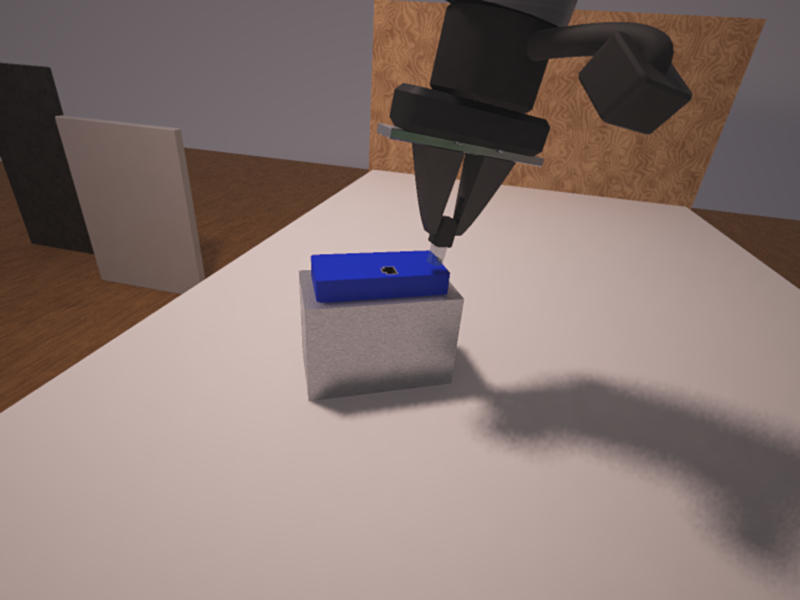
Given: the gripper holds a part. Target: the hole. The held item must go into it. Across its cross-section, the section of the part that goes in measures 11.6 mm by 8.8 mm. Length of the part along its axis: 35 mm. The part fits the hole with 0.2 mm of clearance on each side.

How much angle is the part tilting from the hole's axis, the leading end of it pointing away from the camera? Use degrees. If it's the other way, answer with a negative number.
-3.0
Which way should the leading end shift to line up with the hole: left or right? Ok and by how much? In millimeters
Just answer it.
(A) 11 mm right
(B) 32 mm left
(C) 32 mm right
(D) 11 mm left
B
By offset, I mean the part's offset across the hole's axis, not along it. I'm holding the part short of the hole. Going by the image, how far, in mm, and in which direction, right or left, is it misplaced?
32 mm, right
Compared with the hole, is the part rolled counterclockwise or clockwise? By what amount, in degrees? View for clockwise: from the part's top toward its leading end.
Can't tell exactly from this view: probably between 6.0° clockwise and 25.0° counterclockwise. A closer look or another angle would help.
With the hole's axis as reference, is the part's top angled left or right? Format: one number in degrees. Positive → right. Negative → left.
8.4
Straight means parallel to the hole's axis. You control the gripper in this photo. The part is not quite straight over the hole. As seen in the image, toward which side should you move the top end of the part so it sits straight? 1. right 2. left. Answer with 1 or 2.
2
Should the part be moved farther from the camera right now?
No
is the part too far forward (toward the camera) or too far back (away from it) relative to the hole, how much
too far back, 5 mm
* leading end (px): (434, 262)
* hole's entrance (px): (390, 270)
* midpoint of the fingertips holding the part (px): (442, 234)
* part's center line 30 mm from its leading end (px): (445, 224)
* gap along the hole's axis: 7 mm
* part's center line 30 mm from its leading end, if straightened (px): (439, 224)
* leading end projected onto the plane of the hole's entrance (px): (433, 271)
